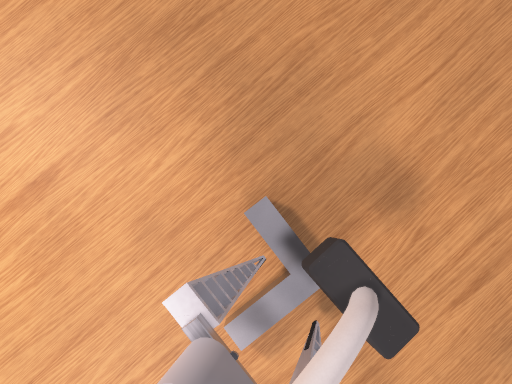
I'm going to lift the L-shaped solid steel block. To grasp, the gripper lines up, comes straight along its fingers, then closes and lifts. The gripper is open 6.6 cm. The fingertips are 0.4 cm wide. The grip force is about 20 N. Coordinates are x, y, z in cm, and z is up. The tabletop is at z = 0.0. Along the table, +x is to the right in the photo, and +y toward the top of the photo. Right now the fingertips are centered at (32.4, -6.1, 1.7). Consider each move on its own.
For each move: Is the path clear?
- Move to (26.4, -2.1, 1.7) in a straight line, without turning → No.
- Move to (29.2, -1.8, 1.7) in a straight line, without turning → No.
